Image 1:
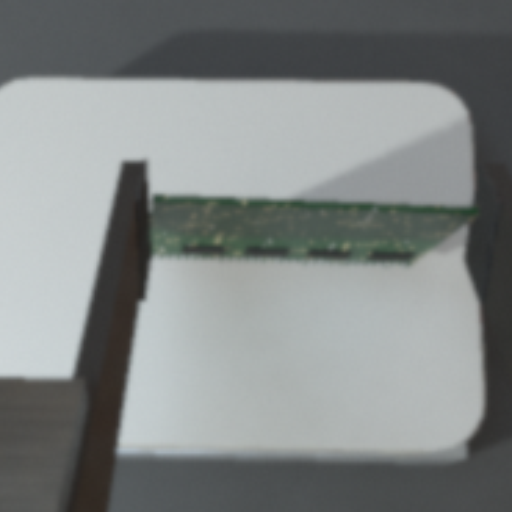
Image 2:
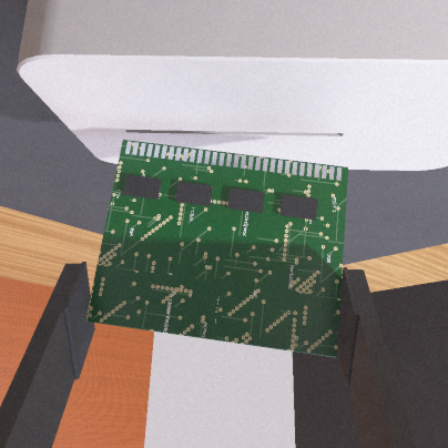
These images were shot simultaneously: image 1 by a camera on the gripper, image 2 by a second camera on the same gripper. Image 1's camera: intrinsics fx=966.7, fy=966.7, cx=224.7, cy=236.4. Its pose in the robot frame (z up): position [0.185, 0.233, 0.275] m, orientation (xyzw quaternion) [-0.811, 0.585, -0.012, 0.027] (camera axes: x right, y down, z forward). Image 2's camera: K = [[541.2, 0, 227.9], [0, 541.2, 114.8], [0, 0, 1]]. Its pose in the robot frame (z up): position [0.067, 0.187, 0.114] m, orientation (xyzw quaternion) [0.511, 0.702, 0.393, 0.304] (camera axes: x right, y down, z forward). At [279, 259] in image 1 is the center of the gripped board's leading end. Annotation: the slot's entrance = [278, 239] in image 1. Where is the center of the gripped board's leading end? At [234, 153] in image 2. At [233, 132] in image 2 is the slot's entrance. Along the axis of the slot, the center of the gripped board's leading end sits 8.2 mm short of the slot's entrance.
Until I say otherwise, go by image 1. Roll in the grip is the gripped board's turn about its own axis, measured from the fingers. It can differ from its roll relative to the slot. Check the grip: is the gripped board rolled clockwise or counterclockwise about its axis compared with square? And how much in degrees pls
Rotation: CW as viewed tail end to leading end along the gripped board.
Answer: 0°

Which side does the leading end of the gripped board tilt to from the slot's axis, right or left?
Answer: left

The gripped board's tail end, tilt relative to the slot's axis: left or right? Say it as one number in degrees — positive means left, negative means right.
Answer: -6

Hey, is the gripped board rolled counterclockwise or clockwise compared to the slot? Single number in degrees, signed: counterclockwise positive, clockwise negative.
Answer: 0

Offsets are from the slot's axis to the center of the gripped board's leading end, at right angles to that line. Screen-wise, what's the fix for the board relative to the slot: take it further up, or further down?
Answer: Take it further up on the screen.

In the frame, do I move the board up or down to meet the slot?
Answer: up

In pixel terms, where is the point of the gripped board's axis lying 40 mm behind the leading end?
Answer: [310, 215]

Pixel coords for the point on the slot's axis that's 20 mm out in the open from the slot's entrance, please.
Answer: [282, 217]

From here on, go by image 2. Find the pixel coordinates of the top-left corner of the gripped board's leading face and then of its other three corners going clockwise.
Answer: [126, 139], [344, 166], [343, 168], [127, 141]

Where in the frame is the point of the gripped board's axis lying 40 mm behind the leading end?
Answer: [213, 306]

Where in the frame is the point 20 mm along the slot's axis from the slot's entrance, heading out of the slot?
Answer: [232, 200]

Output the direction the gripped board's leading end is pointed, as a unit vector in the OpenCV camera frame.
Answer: [0.13, -0.93, 0.33]

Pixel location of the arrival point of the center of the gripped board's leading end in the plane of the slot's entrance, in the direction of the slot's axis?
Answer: [234, 125]

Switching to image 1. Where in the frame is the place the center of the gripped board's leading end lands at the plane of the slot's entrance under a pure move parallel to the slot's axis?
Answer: [277, 267]
